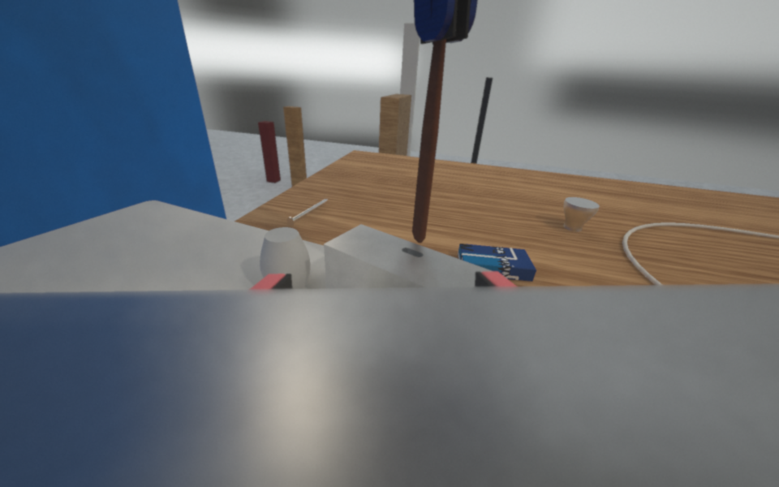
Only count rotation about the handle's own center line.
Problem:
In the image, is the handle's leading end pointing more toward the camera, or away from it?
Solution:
Away

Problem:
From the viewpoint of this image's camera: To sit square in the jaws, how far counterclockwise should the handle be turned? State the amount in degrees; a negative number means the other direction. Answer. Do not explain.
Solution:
8.1

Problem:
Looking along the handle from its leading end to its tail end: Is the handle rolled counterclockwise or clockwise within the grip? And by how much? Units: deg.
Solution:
8.1° counterclockwise
